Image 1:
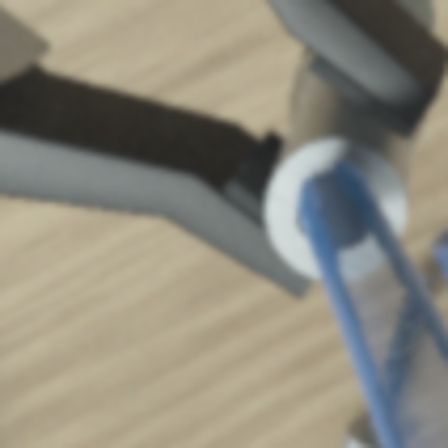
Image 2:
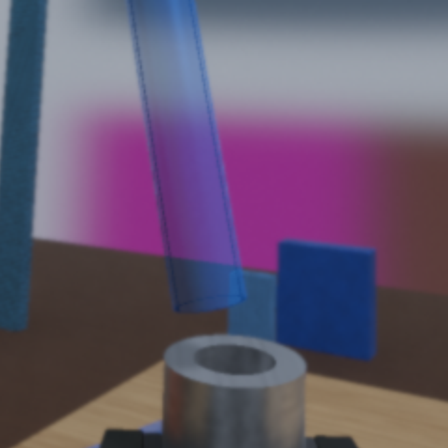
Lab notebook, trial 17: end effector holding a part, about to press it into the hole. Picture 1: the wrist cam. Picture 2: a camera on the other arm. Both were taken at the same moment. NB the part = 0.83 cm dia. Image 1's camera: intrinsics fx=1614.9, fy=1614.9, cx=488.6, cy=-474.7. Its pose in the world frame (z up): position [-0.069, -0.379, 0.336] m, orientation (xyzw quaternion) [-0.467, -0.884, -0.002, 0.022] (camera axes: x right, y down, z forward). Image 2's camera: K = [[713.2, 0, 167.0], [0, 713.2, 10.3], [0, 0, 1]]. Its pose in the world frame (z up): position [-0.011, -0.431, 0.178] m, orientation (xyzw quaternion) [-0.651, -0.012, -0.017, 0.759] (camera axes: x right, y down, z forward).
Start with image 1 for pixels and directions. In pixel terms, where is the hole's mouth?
(336, 210)
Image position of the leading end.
(334, 200)
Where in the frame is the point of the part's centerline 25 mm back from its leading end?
(366, 271)
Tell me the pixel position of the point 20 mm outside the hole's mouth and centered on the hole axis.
(320, 286)
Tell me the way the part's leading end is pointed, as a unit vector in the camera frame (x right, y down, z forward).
[-0.21, 0.14, 0.97]
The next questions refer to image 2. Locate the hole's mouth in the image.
(234, 358)
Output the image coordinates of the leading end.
(209, 303)
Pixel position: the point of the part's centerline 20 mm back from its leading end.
(180, 123)
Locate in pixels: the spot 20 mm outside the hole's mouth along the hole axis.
(238, 177)
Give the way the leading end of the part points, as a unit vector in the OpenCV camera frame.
[0.16, 0.96, -0.22]
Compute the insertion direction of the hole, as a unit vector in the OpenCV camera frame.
[-0.03, 0.99, -0.12]
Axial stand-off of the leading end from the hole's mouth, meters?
0.0063 m
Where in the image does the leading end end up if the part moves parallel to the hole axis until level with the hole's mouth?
(208, 363)
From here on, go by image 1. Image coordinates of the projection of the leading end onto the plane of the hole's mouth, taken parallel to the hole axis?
(339, 179)
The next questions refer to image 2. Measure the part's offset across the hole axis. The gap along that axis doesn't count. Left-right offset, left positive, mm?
2.9 mm
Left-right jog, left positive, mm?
-2.9 mm
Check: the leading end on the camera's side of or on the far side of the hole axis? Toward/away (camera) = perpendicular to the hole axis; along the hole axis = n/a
camera's side
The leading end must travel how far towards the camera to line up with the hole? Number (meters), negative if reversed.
-0.0020
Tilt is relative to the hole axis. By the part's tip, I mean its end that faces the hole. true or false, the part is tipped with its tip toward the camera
true
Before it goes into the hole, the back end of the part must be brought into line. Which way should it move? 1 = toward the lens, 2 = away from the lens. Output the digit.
1
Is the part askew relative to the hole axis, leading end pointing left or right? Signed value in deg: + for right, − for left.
11.7
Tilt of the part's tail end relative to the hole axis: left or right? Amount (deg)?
11.7° left
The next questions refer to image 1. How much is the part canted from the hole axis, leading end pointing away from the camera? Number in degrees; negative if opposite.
7.9
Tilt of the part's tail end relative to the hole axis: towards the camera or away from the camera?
towards
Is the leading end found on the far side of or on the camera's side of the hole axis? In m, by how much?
0.0034 m to the camera's side
